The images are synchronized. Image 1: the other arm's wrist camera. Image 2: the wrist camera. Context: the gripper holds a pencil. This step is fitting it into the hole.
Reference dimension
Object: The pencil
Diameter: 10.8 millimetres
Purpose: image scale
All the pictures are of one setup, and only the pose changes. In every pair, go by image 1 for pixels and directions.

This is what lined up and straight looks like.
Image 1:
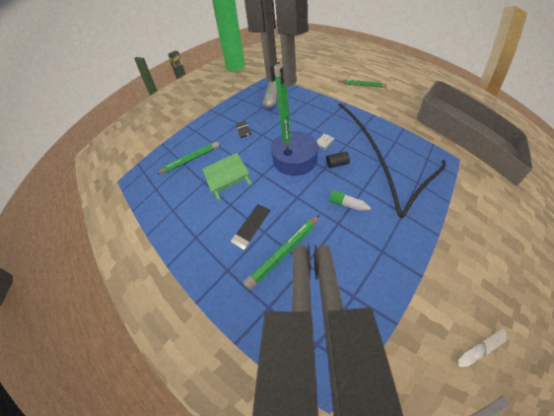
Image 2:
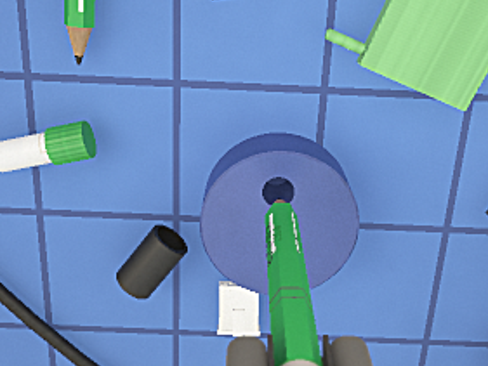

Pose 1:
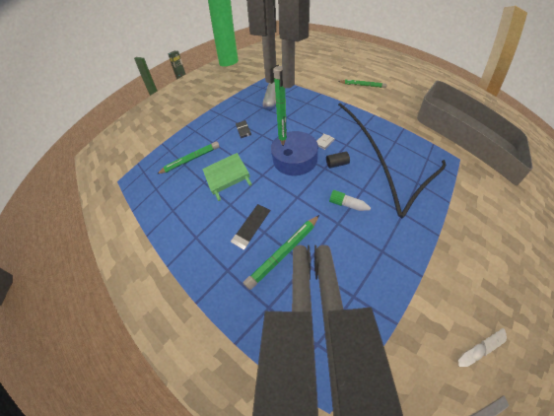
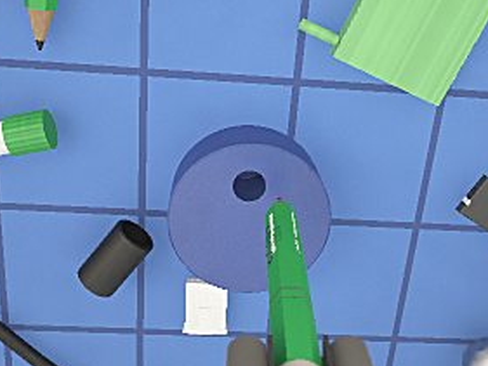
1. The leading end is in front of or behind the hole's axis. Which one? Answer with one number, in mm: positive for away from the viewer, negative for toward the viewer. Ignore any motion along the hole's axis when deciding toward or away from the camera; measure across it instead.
+10.3
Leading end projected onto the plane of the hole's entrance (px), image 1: [283, 147]

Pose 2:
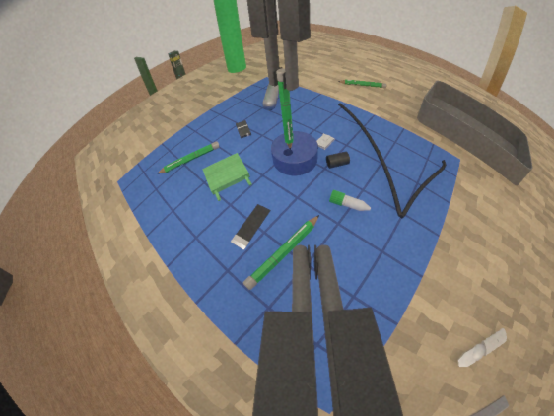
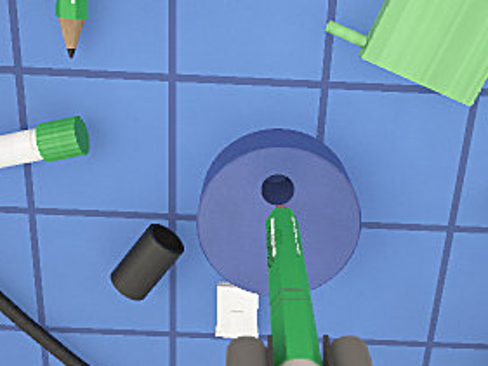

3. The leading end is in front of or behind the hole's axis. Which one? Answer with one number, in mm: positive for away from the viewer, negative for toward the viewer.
+5.0
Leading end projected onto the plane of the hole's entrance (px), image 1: [290, 149]

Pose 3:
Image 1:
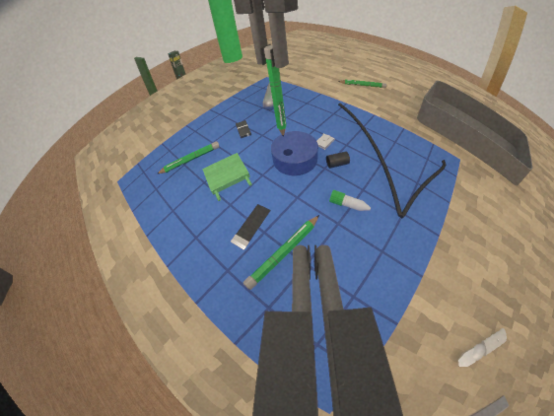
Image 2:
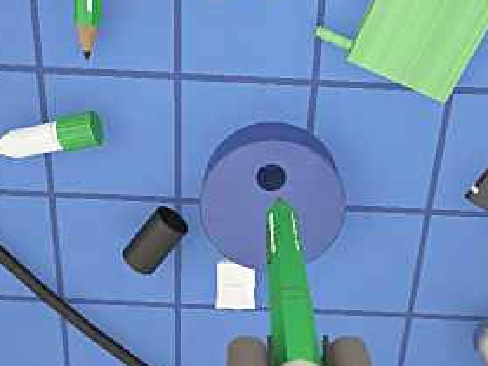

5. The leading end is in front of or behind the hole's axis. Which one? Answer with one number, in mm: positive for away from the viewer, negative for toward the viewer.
-0.7
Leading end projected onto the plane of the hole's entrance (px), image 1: [285, 152]
